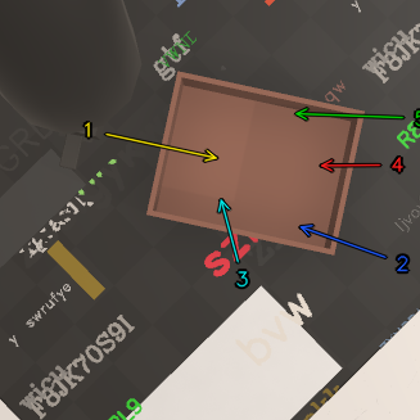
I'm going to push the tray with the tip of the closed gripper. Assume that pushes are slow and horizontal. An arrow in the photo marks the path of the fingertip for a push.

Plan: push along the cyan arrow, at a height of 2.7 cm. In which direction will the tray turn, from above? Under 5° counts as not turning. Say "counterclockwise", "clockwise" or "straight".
clockwise
